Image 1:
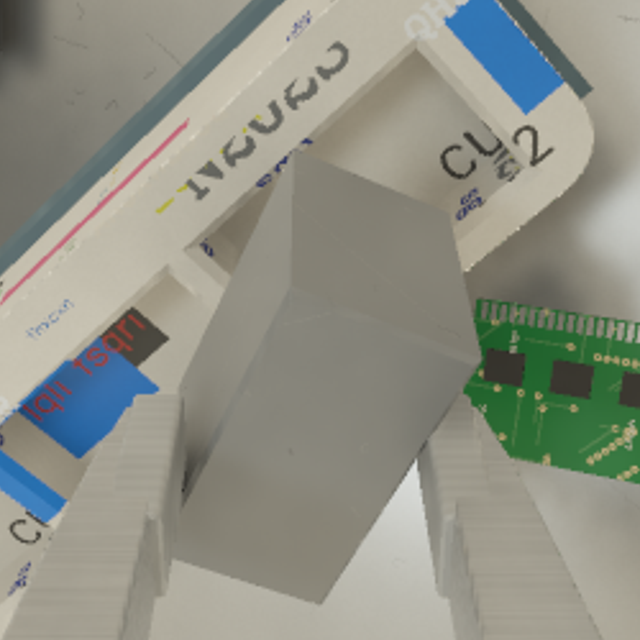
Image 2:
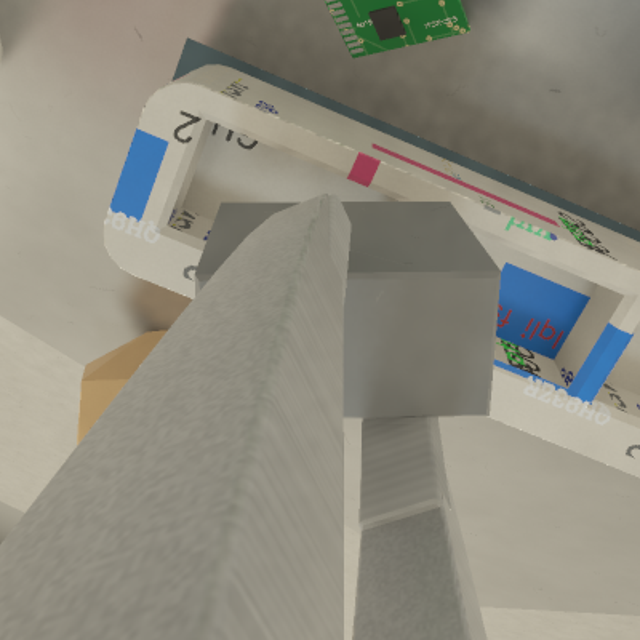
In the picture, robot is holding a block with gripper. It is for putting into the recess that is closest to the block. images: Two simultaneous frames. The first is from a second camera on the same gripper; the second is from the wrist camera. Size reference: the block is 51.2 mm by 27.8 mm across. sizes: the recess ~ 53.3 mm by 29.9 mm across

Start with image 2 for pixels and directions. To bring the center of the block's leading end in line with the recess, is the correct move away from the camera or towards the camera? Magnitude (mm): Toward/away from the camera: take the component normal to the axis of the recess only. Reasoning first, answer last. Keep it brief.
Image 2: leading end at [335, 258], recess at [284, 217]
Image 1: leading end at [307, 301], recess at [359, 211]
Let g be the gap along the axis, d the offset away from image 2's camera, and s the offset to the right in image 2
s ≈ 14.2 mm
In image 2 it looks 5.2 mm out along the axis: 0.34 g + 0.93 d - 0.11 s = 5.2
In image 1 it looks 13.6 mm out along the axis: 0.39 g - 0.67 d + 0.64 s = 13.6
Solving: g = 14.8 mm, d = 1.9 mm
So: Towards, 1.9 mm
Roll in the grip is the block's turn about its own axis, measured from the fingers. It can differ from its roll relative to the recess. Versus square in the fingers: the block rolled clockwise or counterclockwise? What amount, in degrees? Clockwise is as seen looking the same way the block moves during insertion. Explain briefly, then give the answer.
Across its leading end, its midline runs from [227, 259] to [442, 257]
Square in the fingers, that would run from [238, 300] to [434, 216]
So it's rolled about 24° clockwise
So: Clockwise, 24°
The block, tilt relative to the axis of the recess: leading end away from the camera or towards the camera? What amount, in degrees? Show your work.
If it were straight, the block would be seen about 22° from end-on
It's seen about 21° from end-on
Its rear end leans 22 - 21 = 1° towards the camera, so its leading end points away from the camera
So: Away, 1°
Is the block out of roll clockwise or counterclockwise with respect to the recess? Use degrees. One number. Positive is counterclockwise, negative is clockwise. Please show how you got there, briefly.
Across its leading end, its midline runs from [227, 259] to [442, 257]
Matched to the recess, that would run from [234, 220] to [432, 295]
So it's rolled about 22° counterclockwise
So: 22
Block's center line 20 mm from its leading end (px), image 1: [307, 368]
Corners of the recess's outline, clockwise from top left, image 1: [197, 250], [417, 50], [527, 171], [308, 352]
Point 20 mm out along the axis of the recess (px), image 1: [367, 258]
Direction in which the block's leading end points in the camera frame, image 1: [0.00, -0.54, 0.84]
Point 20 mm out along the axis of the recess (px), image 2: [273, 246]
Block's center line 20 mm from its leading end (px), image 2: [340, 294]
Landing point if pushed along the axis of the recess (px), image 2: [338, 236]
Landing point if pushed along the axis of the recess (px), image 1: [305, 264]
